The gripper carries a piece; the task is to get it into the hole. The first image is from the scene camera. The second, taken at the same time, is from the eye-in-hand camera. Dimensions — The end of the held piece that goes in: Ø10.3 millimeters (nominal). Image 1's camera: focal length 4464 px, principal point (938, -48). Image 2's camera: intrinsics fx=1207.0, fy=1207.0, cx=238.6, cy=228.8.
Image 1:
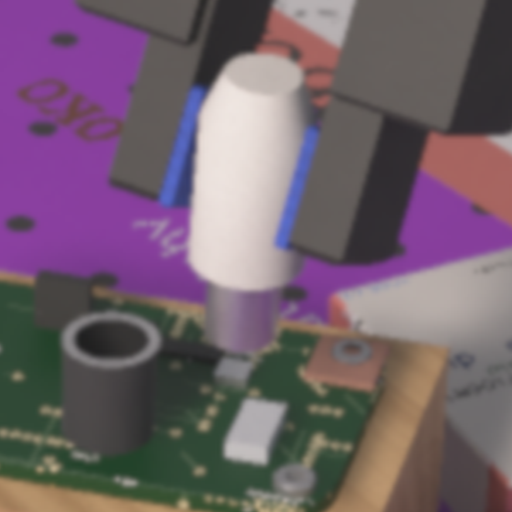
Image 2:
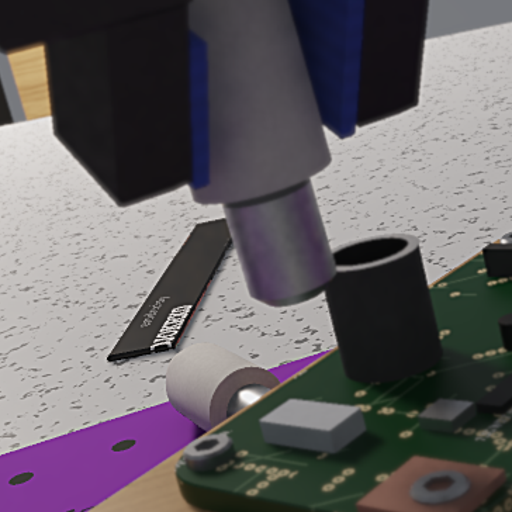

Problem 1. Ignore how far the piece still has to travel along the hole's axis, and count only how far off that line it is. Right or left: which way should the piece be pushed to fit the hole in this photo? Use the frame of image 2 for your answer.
It should be pushed to the right.
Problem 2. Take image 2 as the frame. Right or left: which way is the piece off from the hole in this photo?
It's off to the left.
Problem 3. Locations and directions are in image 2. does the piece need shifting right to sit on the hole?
yes
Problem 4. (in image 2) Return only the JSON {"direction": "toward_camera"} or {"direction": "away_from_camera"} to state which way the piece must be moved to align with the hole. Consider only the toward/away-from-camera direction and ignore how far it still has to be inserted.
{"direction": "away_from_camera"}
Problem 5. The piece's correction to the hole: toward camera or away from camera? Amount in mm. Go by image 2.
Away from camera, 15 mm.
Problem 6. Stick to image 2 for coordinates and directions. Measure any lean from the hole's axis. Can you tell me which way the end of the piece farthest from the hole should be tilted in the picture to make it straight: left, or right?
Right
